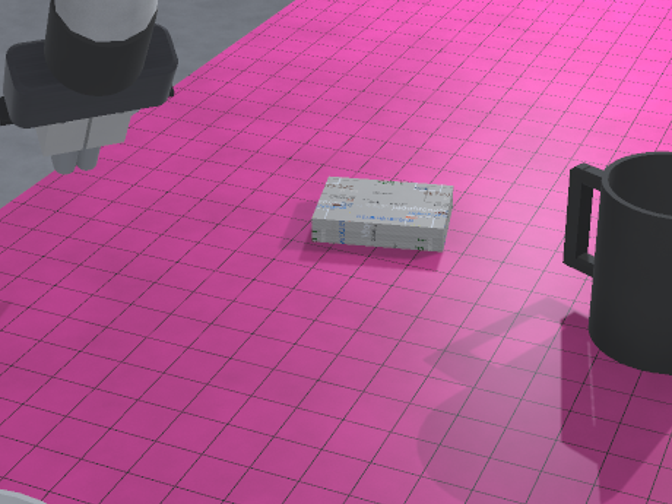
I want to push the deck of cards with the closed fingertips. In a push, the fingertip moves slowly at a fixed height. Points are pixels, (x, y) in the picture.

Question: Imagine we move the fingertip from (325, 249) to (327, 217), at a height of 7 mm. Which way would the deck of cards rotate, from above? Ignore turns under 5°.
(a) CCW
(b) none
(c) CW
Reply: c
